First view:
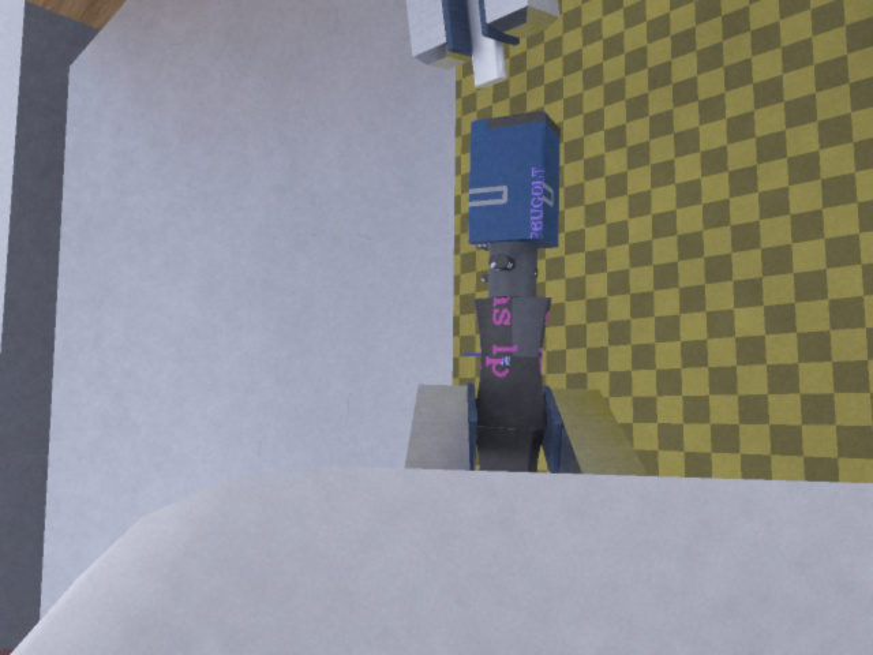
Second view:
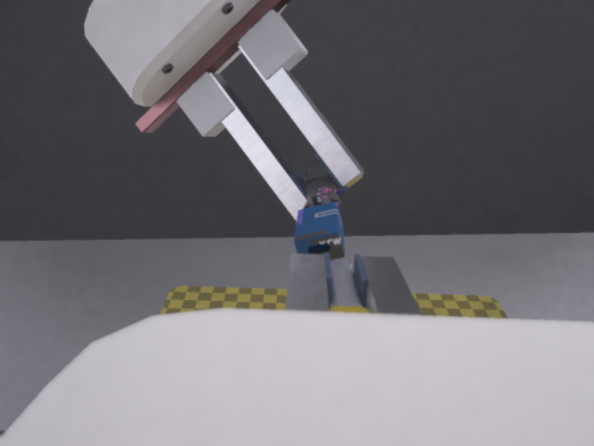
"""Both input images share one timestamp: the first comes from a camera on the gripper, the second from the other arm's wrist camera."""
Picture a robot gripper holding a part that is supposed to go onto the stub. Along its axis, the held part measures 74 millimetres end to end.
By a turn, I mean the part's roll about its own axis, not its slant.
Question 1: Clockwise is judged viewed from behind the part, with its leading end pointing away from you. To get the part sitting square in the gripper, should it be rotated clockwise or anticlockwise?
Clockwise

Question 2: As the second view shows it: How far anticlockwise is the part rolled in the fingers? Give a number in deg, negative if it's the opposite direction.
-25.2

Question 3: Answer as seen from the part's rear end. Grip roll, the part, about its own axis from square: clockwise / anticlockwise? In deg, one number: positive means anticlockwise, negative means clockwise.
25.2
